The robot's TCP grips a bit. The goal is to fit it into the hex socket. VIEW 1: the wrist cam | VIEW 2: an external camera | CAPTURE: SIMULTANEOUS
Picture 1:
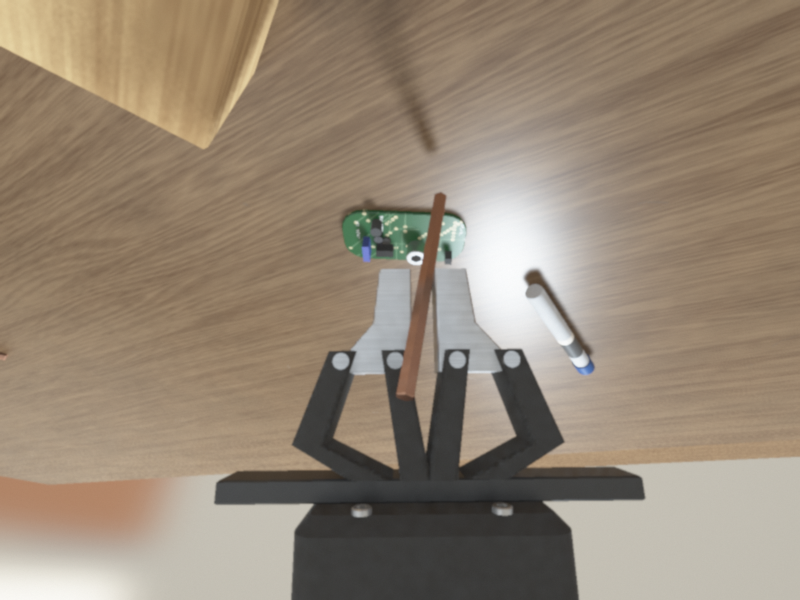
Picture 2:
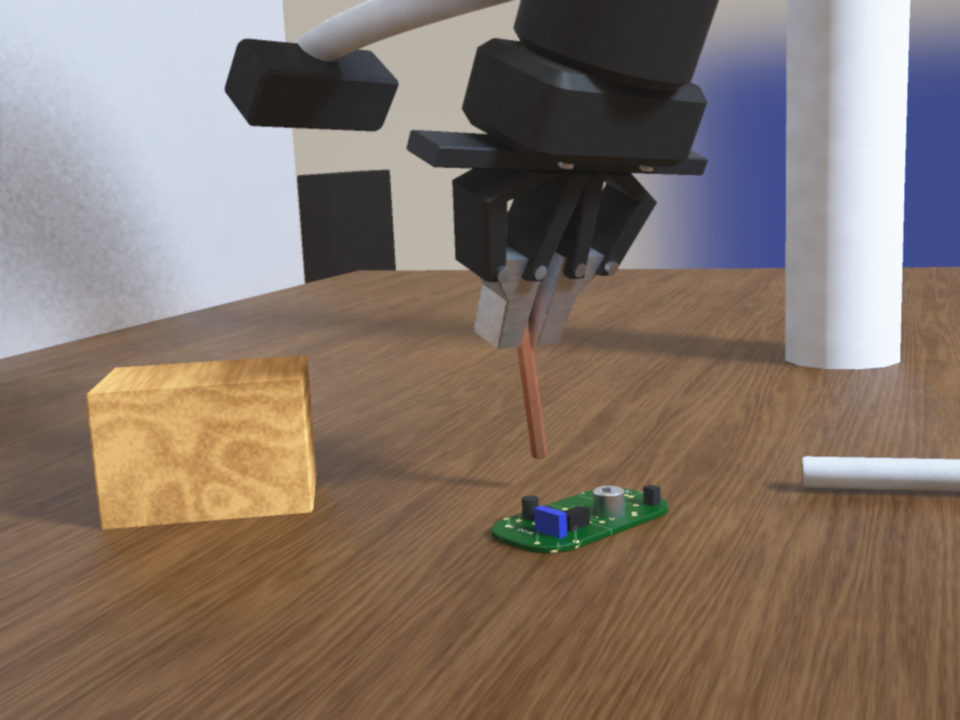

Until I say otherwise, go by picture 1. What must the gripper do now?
Swing the bit's back end 6.9° right, pivoting on its tip. Move the bit 9.7 mm left and 37.6 mm away from the camera. Then guide it straight in.
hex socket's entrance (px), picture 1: (416, 258)
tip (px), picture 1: (440, 196)
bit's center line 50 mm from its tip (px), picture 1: (422, 300)
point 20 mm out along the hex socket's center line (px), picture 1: (414, 292)
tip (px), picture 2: (539, 456)
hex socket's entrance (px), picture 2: (608, 489)
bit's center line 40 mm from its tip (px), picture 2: (523, 339)
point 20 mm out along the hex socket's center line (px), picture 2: (606, 425)
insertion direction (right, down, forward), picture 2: [0.05, 0.98, 0.18]
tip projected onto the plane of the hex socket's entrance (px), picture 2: (540, 461)
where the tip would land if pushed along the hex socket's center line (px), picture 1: (440, 194)

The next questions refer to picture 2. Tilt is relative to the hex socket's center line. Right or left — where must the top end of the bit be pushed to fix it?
It must be pushed to the right.

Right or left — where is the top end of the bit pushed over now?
It is pushed over to the left.
